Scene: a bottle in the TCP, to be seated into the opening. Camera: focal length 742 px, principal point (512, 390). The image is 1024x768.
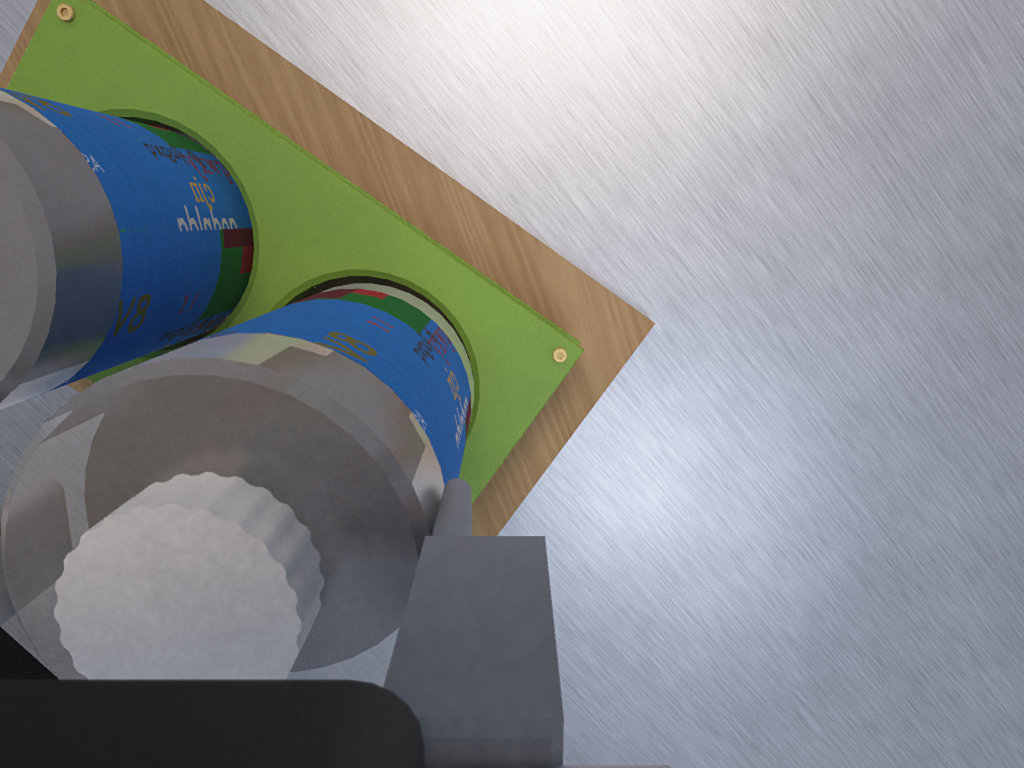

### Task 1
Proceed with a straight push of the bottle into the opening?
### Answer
Not yet. Shift the bottle 2 mm left. Then push it straight in.
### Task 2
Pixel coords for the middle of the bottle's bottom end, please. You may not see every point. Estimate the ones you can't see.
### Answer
(369, 388)
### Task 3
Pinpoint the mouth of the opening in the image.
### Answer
(363, 387)
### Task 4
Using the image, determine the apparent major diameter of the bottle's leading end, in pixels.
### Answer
200 px
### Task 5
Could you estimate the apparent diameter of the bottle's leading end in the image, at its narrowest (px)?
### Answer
189 px
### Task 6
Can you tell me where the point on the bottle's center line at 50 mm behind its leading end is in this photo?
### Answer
(330, 435)
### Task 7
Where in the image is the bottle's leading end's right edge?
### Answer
(467, 388)
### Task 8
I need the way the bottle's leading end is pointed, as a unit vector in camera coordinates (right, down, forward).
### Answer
[0.00, -0.23, 0.97]
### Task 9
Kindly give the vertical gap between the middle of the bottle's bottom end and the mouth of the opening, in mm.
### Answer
1 mm
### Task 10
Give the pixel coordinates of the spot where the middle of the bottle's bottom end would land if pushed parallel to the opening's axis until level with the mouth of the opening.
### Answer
(369, 387)
